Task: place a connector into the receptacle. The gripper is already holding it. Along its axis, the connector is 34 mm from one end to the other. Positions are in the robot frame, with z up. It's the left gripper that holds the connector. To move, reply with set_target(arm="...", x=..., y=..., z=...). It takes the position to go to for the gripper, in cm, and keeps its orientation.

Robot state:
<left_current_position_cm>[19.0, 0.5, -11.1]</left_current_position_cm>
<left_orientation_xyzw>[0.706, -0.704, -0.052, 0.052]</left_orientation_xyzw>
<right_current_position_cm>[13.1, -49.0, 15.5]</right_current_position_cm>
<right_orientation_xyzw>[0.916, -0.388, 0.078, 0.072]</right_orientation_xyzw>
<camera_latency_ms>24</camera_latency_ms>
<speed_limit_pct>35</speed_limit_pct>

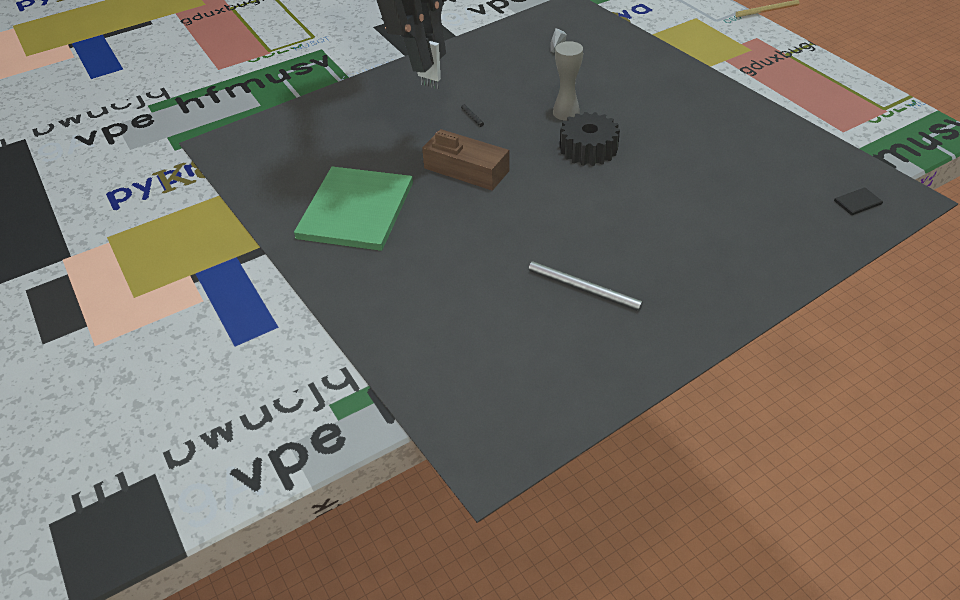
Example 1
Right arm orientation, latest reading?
[0.916, -0.388, 0.078, 0.072]

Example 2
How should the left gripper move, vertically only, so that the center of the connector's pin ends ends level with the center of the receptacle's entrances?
set_target(arm="left", x=19.0, y=0.5, z=-14.7)
